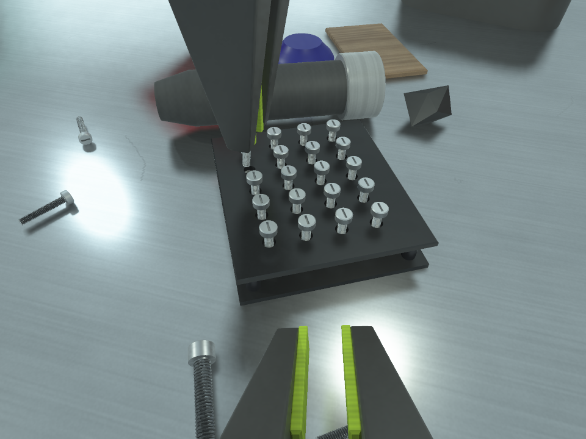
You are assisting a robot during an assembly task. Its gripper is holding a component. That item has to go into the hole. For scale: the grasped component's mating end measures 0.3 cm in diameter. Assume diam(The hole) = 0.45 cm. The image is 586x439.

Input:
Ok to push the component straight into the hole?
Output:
No. Swing the component's top 4 degrees left and 5 degrees away from the camera, pivoting on its tip. Shift the component 1.0 mm right. Then guide it straight in.
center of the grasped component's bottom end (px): (246, 164)
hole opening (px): (249, 169)
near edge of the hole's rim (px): (250, 173)
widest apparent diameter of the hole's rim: 12 px
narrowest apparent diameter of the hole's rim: 8 px
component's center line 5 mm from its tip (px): (246, 155)
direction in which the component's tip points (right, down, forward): [-0.09, 0.62, 0.78]
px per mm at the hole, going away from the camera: 1.7
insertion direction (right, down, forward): [-0.02, 0.68, 0.73]
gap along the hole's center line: 2.3 mm
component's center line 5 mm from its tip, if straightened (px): (245, 154)
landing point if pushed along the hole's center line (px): (246, 169)
